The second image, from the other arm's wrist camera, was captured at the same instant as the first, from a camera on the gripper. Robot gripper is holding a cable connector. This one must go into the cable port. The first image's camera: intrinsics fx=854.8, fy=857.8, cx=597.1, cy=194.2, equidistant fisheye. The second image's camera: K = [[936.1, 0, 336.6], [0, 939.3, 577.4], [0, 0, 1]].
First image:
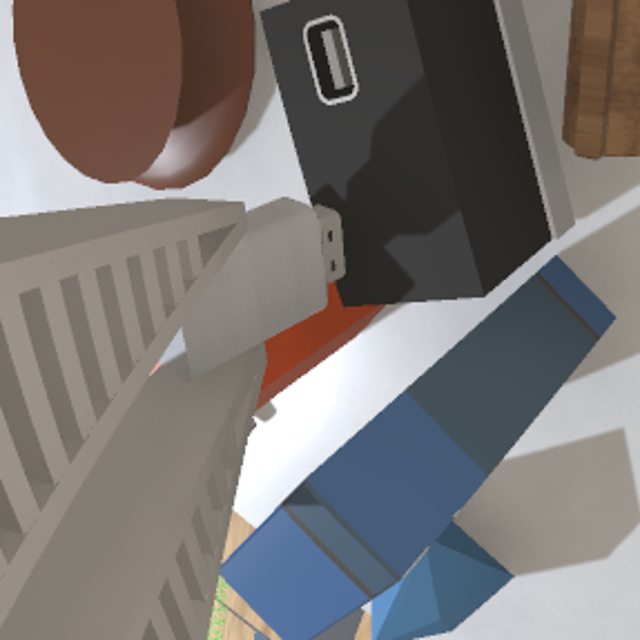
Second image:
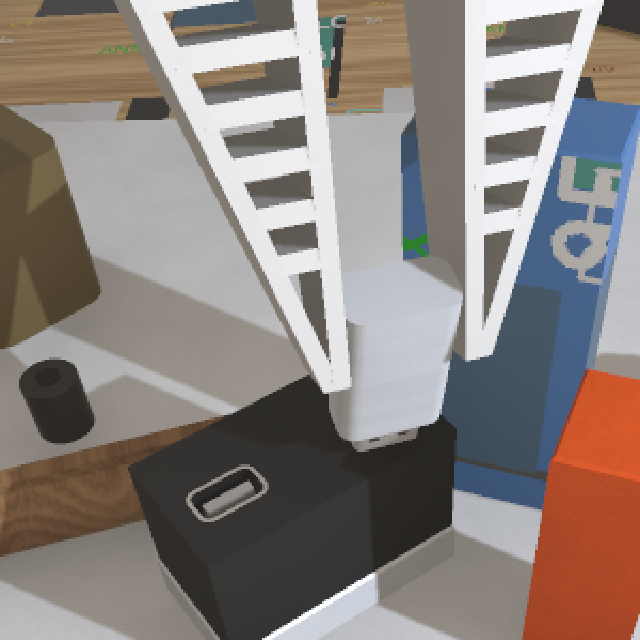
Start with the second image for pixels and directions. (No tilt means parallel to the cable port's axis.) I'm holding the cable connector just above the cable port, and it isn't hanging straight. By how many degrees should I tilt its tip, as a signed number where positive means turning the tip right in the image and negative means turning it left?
4°

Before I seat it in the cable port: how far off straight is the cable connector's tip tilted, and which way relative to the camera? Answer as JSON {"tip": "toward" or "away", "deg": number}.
{"tip": "away", "deg": 10}

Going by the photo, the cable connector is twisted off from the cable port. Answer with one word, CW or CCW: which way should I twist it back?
CCW

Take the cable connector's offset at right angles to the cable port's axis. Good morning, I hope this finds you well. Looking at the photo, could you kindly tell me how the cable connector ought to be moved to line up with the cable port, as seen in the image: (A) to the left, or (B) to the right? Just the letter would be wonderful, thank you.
A

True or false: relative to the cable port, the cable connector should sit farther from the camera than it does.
False

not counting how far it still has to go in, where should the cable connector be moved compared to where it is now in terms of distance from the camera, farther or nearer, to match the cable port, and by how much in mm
nearer, 7 mm

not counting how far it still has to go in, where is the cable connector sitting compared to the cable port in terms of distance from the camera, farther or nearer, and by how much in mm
farther, 7 mm
